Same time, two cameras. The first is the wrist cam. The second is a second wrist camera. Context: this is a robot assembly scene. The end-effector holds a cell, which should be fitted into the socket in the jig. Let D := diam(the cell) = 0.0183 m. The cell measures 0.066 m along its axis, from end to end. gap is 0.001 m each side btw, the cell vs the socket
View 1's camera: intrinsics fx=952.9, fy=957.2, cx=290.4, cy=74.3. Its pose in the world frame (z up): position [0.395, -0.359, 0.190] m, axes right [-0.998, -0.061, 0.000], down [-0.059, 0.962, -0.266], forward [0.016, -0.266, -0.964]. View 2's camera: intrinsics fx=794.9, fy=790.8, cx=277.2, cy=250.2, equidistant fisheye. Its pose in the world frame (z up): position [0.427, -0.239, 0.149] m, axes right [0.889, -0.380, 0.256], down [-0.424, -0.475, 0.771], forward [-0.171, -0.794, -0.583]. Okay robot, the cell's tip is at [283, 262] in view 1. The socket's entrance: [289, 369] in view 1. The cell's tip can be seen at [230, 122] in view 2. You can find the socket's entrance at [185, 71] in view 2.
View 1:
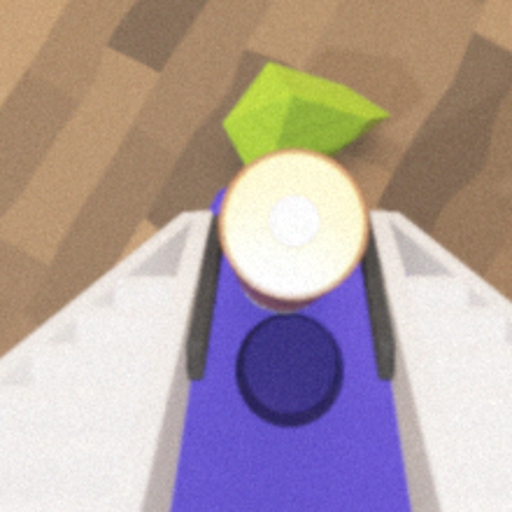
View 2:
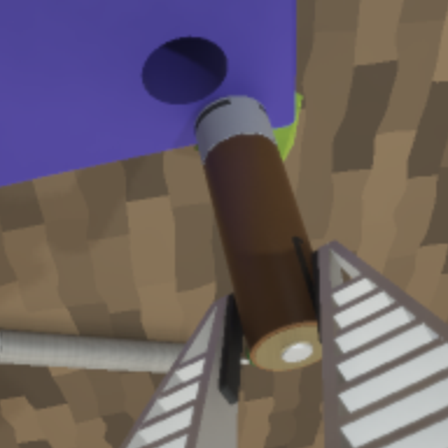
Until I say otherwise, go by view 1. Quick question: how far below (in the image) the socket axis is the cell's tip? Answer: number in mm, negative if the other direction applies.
-19.0
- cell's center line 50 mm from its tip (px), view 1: [290, 235]
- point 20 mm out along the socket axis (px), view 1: [289, 373]
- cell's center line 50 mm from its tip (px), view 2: [278, 287]
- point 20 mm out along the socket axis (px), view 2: [201, 129]
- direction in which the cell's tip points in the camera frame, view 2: [-0.23, -0.78, 0.58]
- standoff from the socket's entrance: 2.7 mm
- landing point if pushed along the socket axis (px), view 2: [228, 115]
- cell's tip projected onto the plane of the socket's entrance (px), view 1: [283, 263]
